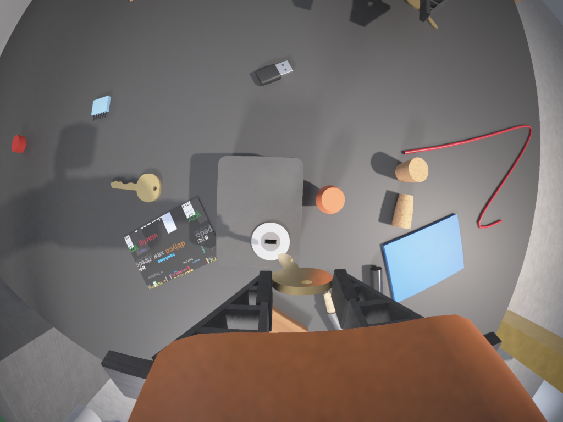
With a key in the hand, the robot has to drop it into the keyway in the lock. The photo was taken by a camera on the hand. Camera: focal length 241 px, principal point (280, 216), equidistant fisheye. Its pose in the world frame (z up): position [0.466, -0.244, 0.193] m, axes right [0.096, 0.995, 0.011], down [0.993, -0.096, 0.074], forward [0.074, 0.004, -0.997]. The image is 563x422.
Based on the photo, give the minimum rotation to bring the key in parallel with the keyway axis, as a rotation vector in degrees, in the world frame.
[9, -1, 0]

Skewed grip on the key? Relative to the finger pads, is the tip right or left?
left

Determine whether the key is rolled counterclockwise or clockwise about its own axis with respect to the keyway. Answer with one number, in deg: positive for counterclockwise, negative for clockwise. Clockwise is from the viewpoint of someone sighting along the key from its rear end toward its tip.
2

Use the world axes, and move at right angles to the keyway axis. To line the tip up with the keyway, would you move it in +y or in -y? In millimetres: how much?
-y, 7 mm

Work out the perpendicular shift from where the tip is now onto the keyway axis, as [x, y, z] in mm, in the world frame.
[-5.6, -7.2, 0.0]

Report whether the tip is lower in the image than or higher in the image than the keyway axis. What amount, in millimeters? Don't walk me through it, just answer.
lower, 5 mm

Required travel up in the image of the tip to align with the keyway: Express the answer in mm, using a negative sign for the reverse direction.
5

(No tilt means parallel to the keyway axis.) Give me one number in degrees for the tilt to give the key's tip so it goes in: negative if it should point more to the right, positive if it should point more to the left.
-9°

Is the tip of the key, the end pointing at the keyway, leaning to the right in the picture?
No

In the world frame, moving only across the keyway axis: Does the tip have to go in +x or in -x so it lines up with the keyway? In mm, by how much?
-x, 6 mm
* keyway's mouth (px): (270, 241)
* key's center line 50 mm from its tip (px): (305, 284)
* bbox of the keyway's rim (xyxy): [264, 239, 276, 244]
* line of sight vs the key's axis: 17°
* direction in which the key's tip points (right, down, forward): [-0.17, -0.07, 0.98]

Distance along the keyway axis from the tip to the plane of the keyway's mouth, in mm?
Unclear when looking along the axis: probably 4 to 21 mm. A look from the side would settle it.
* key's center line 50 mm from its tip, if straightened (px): (285, 285)
